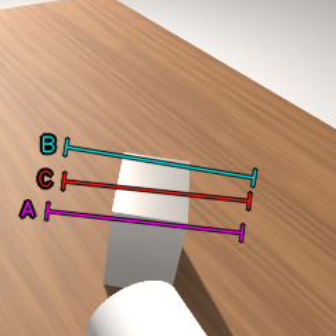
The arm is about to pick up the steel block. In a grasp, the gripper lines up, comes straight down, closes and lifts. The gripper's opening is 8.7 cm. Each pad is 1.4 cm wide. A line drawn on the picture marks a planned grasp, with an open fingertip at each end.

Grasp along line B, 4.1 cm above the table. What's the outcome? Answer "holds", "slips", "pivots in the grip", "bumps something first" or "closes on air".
holds
